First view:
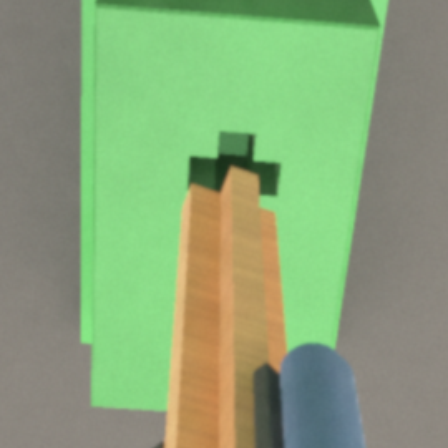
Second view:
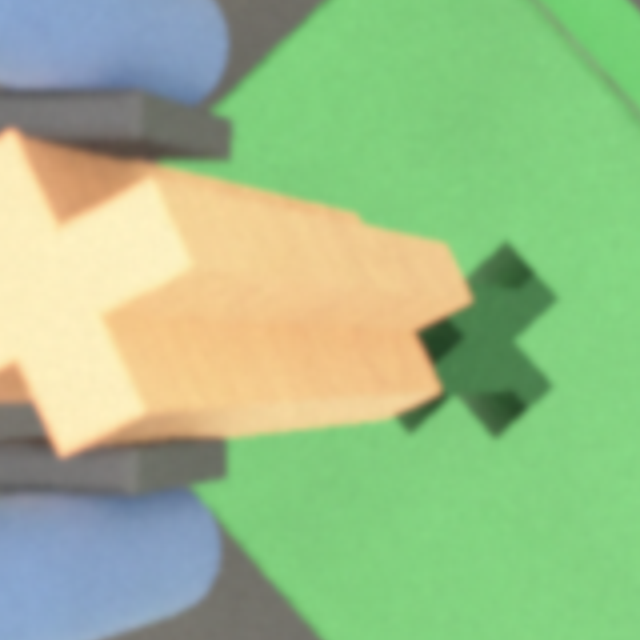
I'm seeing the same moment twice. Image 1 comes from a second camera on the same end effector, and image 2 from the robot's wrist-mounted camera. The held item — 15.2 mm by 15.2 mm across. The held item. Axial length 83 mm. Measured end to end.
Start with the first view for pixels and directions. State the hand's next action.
Twist the held item 16° counterclockwise, as seen from its tail end. Move the held item 1 mm right and 3 mm away from the camera. Then guide it straight in.
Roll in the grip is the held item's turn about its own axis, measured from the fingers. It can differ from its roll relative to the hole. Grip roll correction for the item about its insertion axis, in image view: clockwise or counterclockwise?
clockwise
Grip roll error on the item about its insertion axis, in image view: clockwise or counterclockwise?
counterclockwise
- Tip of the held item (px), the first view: (228,209)
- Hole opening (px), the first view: (233,176)
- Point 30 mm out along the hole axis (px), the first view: (234,248)
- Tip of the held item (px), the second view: (372,316)
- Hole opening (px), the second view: (457,338)
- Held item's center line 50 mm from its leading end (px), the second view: (208,305)
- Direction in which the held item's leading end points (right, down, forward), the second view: [0.26, -0.06, 0.96]
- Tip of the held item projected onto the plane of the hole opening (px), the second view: (424,320)
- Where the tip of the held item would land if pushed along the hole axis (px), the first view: (229,160)
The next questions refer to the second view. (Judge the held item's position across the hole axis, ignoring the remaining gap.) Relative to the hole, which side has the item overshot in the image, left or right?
Left
